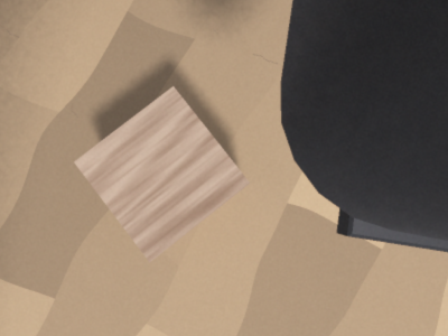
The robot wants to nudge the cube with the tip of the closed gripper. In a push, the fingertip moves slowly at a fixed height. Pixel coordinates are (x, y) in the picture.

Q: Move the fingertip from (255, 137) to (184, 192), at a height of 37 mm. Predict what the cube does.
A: It slides, and turns clockwise by about 45° (seen from above).

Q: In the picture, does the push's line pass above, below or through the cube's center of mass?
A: Below it

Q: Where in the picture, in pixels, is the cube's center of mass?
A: (169, 176)
